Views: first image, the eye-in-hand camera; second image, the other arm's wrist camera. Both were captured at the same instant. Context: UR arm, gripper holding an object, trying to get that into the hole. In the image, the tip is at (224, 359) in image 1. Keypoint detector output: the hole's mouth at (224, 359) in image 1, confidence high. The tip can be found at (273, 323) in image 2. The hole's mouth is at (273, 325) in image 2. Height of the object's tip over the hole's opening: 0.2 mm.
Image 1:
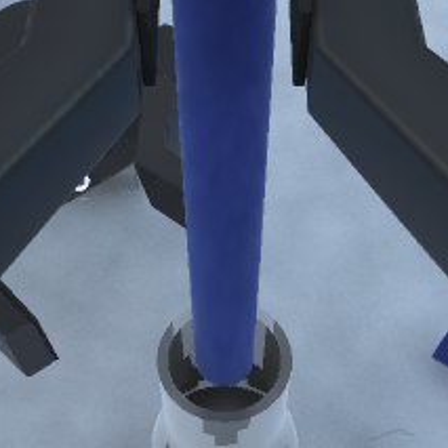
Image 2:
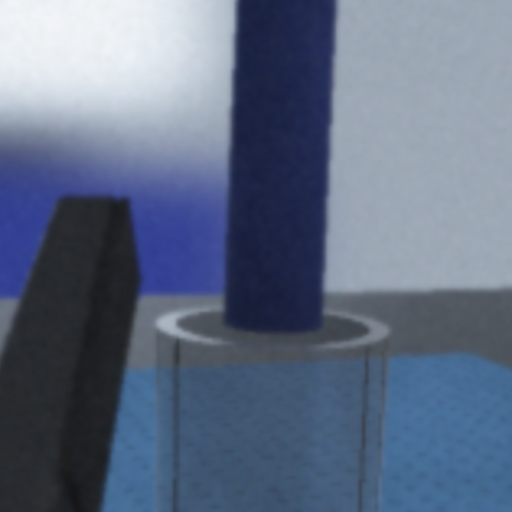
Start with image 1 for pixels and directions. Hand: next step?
It's lined up and straight, so guide it straight in.
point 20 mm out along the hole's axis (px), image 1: (224, 318)
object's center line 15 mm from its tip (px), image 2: (279, 169)
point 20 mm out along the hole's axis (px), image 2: (281, 118)
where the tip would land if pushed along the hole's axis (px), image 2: (273, 325)
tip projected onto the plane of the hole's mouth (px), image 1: (224, 359)
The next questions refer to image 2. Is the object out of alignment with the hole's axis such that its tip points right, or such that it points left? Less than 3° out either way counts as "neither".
neither
